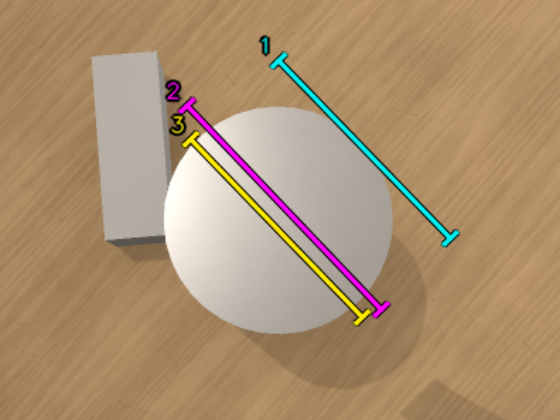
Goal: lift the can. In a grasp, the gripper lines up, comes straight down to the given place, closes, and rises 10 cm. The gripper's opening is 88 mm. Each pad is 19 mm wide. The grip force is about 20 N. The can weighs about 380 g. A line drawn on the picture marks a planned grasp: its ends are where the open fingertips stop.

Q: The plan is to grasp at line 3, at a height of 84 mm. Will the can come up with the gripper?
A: Yes.
